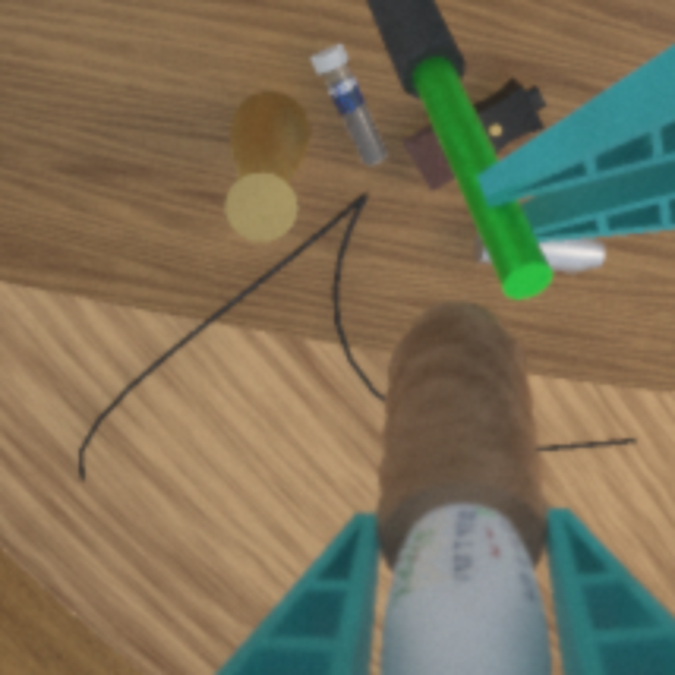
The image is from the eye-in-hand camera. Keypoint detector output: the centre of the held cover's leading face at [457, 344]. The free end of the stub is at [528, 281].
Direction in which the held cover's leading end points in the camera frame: [-0.01, -0.37, 0.93]

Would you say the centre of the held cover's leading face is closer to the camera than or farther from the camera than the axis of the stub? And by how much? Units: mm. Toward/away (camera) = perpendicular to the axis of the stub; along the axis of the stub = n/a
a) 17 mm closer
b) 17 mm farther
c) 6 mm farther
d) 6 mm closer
d

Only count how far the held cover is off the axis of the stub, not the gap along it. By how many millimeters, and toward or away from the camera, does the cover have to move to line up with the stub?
6 mm away from the camera.
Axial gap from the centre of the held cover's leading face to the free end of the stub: 10 mm
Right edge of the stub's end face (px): [552, 271]
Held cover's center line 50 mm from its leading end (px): [463, 566]
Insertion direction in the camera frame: [-0.29, -0.68, 0.67]
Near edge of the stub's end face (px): [523, 266]

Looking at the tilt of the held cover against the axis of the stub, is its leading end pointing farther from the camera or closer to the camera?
Farther

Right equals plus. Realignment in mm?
14 mm

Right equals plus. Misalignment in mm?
-14 mm

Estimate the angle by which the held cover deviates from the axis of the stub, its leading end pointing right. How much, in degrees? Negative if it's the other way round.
7.9
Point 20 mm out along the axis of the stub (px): [571, 376]
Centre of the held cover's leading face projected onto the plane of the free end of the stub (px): [439, 296]
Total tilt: 28.2°
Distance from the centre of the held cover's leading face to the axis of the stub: 15 mm
